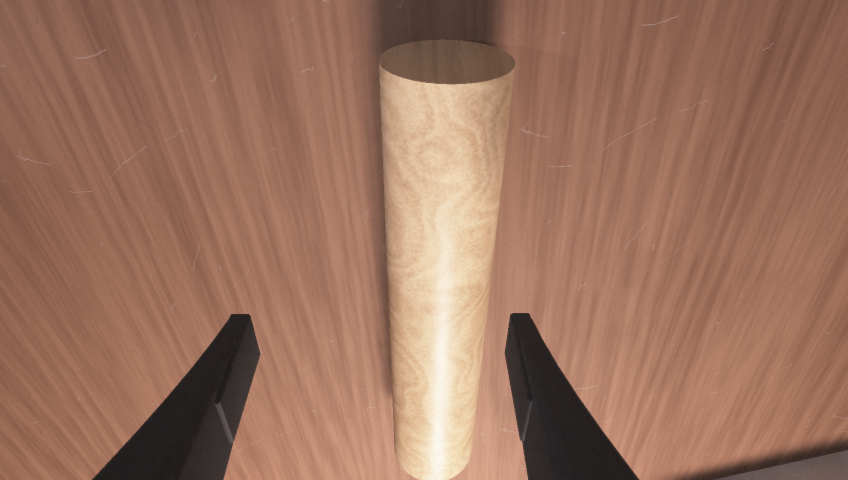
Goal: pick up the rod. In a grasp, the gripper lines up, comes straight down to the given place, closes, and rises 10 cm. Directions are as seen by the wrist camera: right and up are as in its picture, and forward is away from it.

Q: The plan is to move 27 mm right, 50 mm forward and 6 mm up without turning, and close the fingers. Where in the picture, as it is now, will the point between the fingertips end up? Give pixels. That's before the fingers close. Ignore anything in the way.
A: (459, 297)

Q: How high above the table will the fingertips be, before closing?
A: 20 mm

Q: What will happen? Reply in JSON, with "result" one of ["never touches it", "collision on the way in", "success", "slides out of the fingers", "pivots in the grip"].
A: {"result": "success"}

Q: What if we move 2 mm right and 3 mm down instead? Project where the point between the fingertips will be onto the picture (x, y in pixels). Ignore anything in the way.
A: (389, 345)

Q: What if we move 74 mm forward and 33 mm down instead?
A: (395, 378)

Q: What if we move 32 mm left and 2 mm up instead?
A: (276, 326)

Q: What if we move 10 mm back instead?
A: (379, 340)

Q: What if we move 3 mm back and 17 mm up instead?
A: (381, 278)

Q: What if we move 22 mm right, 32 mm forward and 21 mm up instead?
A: (450, 261)

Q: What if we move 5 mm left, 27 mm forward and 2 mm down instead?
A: (373, 325)
